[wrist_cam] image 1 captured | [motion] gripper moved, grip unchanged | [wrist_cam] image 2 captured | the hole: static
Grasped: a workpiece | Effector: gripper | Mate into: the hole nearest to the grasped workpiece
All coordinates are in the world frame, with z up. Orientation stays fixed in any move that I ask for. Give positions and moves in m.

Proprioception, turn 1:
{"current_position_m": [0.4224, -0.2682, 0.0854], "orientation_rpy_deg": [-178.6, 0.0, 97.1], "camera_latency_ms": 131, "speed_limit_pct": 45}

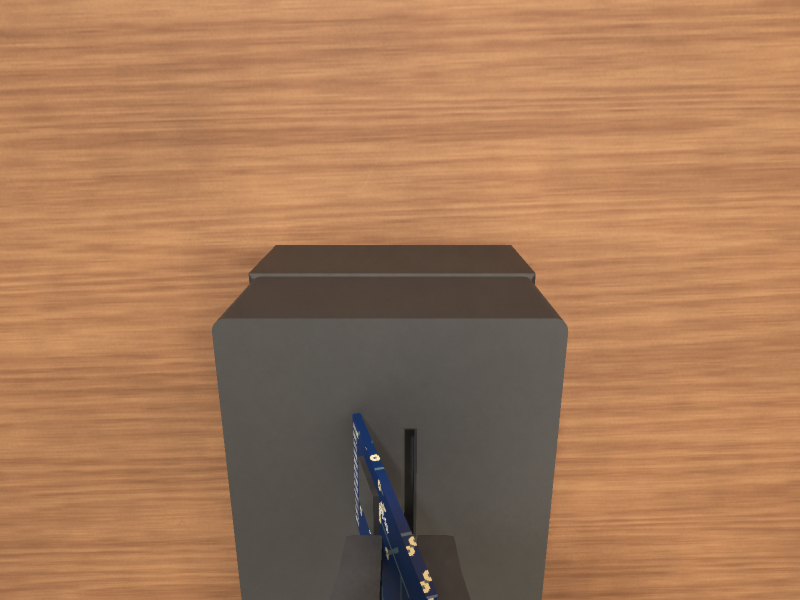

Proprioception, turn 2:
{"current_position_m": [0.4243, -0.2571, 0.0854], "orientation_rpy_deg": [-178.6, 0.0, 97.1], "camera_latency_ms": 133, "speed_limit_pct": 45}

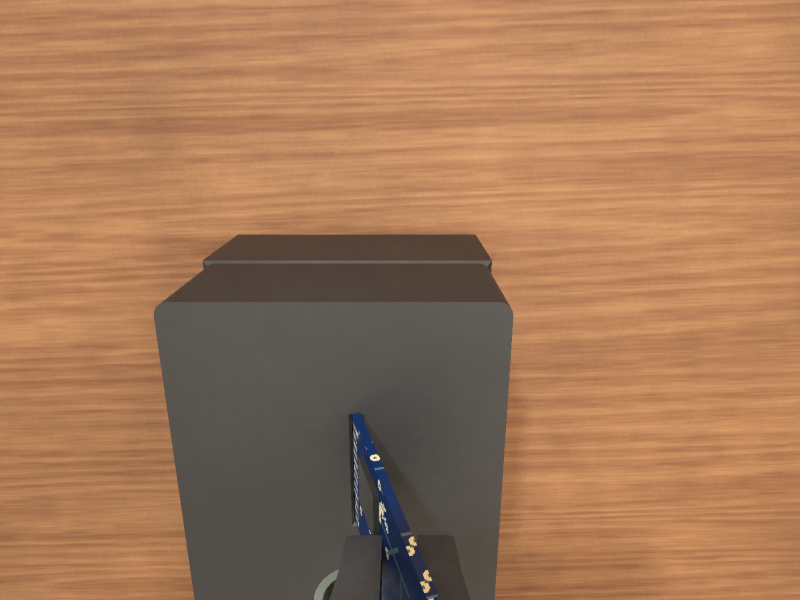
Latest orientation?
[-178.6, 0.0, 97.1]
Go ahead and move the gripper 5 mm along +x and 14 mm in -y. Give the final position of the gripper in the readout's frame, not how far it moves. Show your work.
Now at [0.4243, -0.2571, 0.0854]
Move by [0.0050, -0.0140, 0.0000]
x: 0.4243 + 0.0050 = 0.4293
y: -0.2571 - 0.0140 = -0.2711
z: 0.0854 + 0.0000 = 0.0854
=> [0.4293, -0.2711, 0.0854]
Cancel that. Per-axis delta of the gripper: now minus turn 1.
[0.0019, 0.0111, 0.0000]
